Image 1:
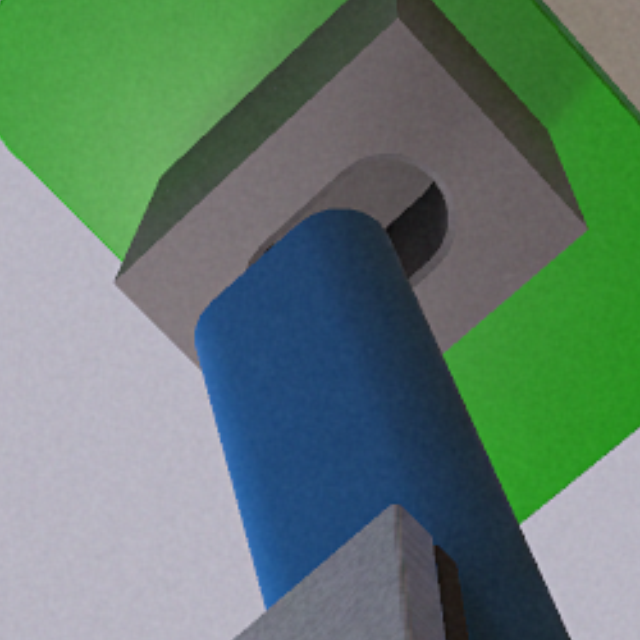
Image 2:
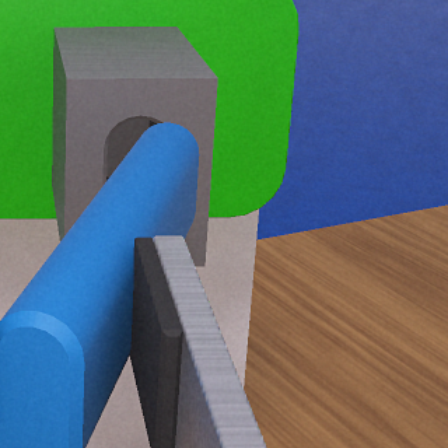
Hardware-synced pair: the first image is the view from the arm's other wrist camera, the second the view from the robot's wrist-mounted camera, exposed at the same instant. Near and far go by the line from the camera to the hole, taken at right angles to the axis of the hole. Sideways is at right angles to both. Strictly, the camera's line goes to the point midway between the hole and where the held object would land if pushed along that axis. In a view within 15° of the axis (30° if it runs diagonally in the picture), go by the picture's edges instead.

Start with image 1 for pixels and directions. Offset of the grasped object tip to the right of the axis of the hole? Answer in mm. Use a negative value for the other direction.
-5
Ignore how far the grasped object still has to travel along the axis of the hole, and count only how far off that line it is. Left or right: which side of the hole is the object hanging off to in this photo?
left
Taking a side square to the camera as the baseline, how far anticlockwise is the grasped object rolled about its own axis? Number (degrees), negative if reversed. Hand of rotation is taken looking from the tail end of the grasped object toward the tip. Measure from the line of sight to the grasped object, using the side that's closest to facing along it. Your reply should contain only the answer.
25.9
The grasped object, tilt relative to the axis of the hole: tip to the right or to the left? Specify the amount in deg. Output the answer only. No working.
left, 14.3°
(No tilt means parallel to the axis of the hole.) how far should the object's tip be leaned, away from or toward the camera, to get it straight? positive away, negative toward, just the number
+14.4°
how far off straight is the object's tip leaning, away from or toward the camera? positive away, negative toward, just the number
-14.4°
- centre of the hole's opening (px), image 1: x=348, y=256
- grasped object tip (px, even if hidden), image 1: x=290, y=289
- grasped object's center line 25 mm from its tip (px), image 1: x=354, y=471
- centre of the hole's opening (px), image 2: x=138, y=176
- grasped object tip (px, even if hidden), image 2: x=168, y=178
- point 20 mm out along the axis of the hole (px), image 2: x=155, y=222
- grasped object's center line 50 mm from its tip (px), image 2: x=84, y=317
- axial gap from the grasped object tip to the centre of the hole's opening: 10 mm
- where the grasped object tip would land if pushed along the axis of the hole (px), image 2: x=158, y=156
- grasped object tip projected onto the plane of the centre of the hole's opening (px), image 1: x=295, y=255
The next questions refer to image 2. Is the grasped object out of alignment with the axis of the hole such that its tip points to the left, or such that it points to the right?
right
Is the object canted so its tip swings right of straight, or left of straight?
Right
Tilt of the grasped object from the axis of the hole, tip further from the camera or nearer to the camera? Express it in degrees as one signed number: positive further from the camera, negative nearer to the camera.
9.1
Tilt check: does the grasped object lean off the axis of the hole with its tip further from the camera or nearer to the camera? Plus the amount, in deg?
further, 9.1°
